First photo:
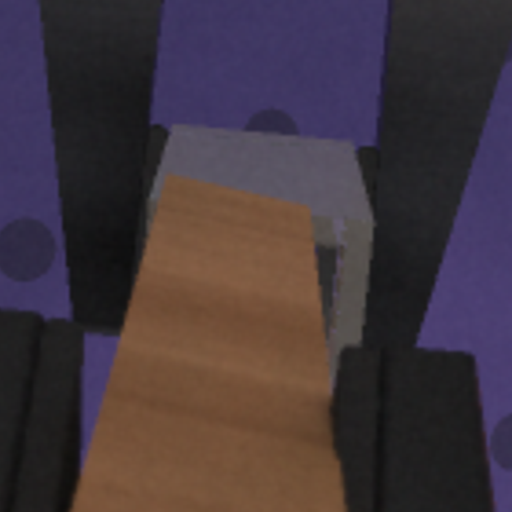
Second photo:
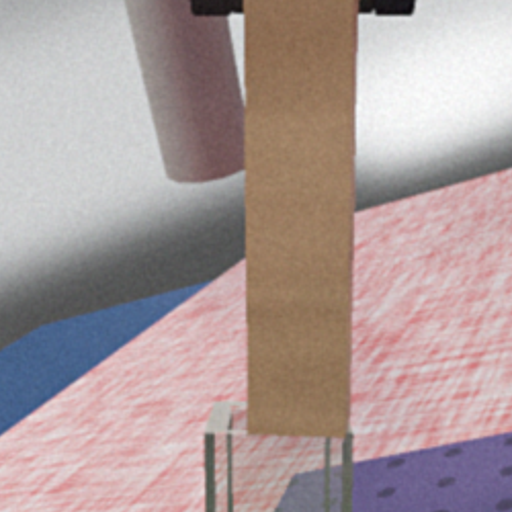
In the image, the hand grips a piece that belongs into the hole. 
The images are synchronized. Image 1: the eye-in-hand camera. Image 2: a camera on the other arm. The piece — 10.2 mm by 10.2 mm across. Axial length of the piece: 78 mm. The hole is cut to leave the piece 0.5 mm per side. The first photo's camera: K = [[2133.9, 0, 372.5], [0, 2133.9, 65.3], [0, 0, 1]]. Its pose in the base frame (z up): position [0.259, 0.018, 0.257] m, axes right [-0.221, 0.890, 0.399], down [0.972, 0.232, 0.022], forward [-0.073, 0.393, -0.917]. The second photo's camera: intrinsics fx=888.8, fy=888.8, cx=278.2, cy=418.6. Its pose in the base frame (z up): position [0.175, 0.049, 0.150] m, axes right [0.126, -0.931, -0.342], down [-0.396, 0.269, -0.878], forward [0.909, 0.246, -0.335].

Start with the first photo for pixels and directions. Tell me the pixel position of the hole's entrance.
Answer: [250, 320]
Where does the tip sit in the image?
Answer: [221, 259]
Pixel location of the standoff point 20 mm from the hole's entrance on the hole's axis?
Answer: [248, 396]
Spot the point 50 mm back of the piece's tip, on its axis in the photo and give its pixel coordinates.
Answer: [199, 475]
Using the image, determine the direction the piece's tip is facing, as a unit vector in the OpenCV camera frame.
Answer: [-0.05, -0.11, 0.99]
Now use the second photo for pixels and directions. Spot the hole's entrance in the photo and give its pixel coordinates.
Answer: [278, 416]
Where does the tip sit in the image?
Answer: [301, 424]
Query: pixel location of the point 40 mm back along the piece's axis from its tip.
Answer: [303, 31]
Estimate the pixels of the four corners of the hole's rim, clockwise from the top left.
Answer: [231, 406], [325, 406], [330, 429], [226, 429]
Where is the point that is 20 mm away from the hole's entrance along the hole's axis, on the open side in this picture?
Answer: [278, 237]
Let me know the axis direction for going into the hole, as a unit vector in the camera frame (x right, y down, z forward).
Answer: [0.00, 0.97, 0.24]
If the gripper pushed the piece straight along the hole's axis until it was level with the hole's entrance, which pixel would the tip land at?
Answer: [301, 425]
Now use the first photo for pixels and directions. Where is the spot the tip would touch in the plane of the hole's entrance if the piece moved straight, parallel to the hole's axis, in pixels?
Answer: [221, 259]
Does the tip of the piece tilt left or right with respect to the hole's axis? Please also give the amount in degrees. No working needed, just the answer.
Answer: 0.0°
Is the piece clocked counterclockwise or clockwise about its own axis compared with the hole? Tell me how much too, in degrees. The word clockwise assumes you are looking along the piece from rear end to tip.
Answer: clockwise, 7.6°
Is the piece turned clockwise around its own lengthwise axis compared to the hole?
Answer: yes
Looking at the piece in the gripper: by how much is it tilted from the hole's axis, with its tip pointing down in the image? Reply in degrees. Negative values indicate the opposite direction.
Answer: 0.0
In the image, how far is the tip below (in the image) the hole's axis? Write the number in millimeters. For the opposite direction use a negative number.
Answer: -4.4
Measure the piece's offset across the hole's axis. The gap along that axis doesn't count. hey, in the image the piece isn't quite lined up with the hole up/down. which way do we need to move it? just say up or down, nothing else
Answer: down
